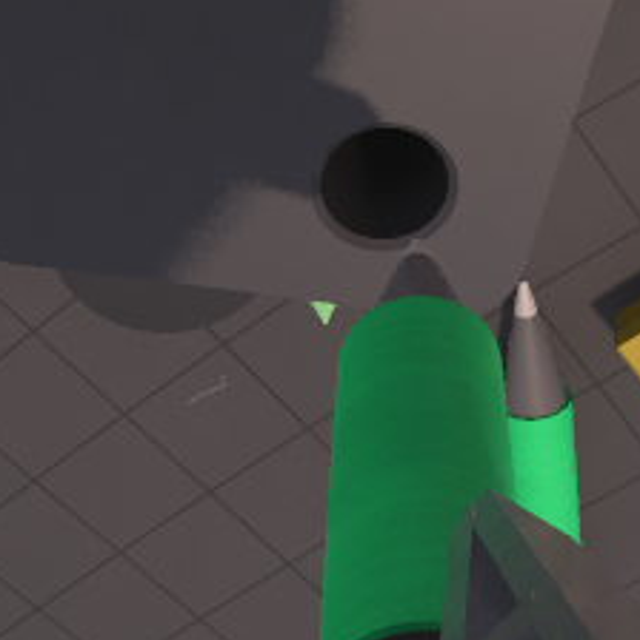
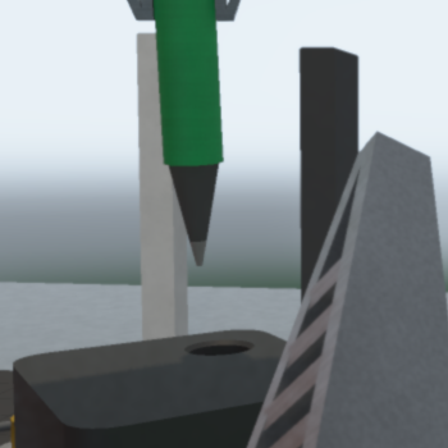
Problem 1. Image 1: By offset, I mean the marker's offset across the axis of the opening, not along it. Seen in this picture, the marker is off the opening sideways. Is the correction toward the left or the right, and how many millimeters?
Toward the left, 3.4 mm
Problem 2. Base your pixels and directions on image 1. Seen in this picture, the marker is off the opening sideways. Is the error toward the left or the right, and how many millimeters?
Toward the right, 3.4 mm
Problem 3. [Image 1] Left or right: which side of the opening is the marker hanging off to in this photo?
right
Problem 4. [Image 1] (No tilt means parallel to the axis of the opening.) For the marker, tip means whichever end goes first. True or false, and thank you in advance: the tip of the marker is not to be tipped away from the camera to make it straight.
True
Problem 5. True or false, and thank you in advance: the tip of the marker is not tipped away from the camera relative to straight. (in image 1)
False
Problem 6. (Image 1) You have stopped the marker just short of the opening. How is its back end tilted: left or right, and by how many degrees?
Left, 2.0°
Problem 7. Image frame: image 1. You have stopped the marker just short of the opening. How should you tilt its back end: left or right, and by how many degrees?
Right, 2.0°
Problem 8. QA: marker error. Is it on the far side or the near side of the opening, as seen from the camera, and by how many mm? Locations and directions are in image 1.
Near side, 4.0 mm
